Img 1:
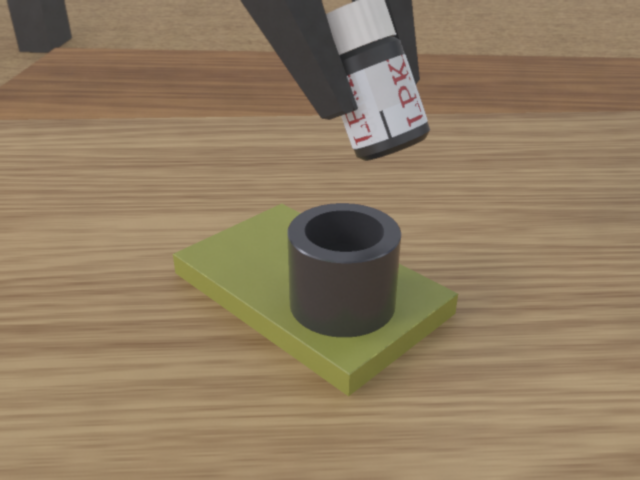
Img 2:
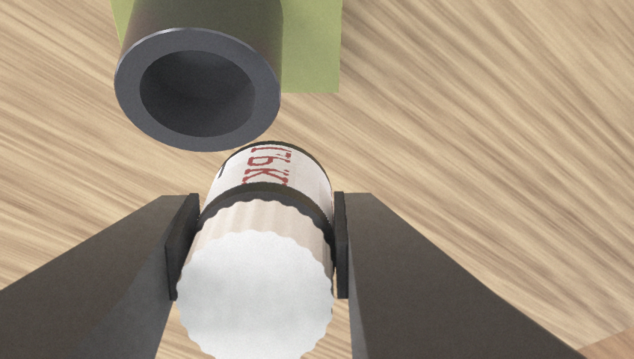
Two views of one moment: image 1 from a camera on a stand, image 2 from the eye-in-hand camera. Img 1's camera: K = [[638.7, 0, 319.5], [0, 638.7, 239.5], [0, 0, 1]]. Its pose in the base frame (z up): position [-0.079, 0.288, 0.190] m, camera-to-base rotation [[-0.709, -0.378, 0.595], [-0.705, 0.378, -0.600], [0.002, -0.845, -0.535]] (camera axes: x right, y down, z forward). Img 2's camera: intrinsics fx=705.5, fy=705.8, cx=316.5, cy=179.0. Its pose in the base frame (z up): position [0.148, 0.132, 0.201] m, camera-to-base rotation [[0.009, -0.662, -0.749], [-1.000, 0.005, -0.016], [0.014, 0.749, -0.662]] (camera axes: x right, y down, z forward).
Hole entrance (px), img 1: (344, 230)
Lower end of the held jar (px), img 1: (394, 149)
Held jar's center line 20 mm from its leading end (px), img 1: (373, 88)
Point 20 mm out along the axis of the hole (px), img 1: (345, 175)
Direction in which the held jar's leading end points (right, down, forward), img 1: [0.35, 0.92, 0.19]
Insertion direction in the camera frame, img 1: [0.00, 0.84, 0.53]
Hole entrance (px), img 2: (198, 96)
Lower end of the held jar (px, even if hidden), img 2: (272, 194)
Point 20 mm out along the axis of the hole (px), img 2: (188, 161)
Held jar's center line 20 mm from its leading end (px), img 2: (266, 234)
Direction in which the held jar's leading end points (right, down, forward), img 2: [0.00, -0.33, 0.94]
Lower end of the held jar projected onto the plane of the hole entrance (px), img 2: (275, 112)
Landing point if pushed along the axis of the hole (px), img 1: (390, 216)

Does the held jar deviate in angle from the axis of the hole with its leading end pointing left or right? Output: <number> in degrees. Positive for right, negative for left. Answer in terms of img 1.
23

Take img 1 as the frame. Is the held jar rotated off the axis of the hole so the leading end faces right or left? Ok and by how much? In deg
23° right

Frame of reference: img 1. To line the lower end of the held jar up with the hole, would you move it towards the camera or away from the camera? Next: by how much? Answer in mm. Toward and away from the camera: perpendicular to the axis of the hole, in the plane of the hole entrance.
10.0 mm towards

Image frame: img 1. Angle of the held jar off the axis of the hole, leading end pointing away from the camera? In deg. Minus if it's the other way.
-19

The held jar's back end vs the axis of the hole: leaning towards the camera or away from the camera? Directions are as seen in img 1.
Away
